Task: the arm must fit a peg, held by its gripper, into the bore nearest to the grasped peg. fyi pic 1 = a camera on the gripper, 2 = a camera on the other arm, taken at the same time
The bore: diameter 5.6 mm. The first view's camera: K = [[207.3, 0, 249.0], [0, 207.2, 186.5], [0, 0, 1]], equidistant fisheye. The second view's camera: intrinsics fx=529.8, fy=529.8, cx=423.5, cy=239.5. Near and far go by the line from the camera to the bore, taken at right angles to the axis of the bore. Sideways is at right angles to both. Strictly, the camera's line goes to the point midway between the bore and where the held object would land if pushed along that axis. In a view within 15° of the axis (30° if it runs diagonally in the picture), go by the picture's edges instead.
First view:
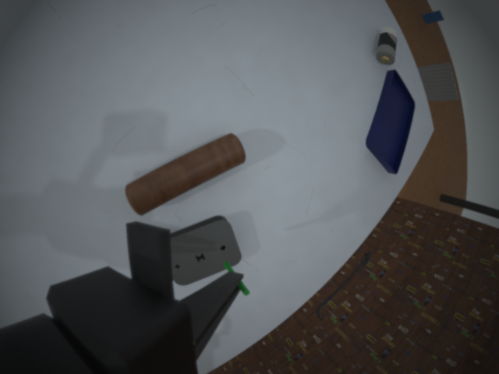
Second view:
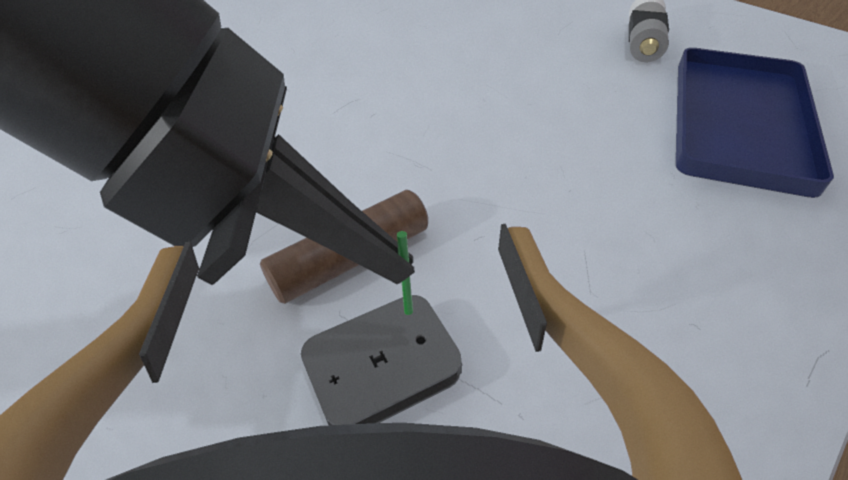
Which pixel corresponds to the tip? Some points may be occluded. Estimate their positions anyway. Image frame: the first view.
(225,263)
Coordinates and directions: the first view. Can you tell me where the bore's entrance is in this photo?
(223,248)
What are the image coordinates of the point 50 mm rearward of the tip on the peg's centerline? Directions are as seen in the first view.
(245,291)
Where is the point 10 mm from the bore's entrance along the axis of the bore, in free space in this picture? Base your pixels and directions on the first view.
(226,253)
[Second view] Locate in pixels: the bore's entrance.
(420,339)
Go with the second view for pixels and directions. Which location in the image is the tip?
(408,311)
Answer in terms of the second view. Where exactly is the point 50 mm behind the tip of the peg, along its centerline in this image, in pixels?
(402,236)
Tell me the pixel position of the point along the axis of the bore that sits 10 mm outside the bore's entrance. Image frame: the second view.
(420,329)
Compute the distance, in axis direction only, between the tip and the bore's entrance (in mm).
28.5 mm
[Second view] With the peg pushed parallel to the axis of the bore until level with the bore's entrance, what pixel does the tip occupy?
(411,341)
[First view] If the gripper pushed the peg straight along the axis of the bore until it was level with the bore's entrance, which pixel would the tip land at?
(218,248)
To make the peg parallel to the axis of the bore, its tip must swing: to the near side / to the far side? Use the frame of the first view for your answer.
Near side
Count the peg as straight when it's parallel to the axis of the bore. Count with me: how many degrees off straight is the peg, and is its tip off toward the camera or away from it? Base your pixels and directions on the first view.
7 degrees, away from the camera.
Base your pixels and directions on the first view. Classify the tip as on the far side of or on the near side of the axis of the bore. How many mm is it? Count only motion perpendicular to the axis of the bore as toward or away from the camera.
Near side, 2.2 mm
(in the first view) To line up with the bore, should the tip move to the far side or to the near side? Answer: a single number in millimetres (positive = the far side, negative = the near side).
2.2
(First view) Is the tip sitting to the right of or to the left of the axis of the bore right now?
Left
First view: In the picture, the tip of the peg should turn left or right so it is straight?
right
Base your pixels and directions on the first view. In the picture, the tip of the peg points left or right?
left
